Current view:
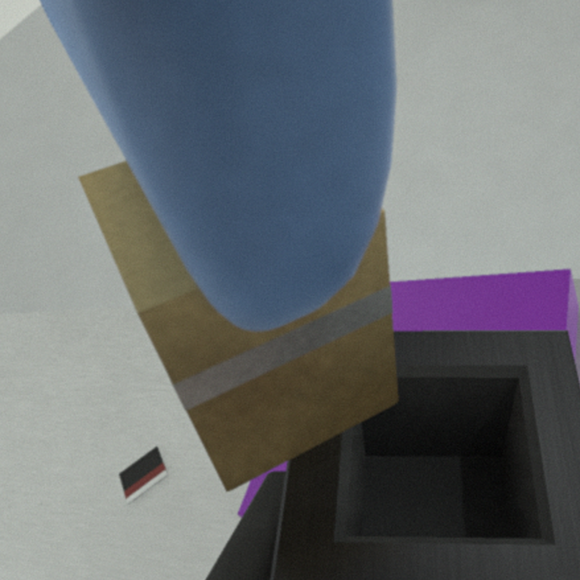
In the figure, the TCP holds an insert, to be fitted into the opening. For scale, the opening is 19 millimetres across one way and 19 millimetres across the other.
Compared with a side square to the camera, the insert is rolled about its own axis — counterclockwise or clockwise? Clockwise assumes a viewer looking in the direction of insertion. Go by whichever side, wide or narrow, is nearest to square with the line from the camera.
Counterclockwise
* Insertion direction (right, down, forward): [0.04, 0.67, 0.74]
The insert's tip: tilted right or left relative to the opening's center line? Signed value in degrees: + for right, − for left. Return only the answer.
1
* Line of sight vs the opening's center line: 30°
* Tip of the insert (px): [279, 385]
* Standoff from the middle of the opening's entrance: 9 mm
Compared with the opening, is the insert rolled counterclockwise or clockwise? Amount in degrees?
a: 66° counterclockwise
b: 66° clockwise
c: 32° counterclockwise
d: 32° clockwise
c
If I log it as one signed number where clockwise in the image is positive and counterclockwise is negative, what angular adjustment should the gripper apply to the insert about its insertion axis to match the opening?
32°
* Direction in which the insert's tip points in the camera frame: [0.06, 0.69, 0.72]
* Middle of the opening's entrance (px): [439, 445]
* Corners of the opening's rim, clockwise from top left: [355, 372], [519, 372], [543, 534], [344, 532]
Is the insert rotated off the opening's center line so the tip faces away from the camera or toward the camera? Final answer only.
Toward
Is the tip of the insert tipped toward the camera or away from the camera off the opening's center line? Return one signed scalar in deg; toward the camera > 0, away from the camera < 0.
2
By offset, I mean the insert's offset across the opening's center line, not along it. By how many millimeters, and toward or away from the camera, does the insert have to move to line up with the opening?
3 mm toward the camera.
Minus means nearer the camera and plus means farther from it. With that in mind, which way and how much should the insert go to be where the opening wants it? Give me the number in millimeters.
-3 mm
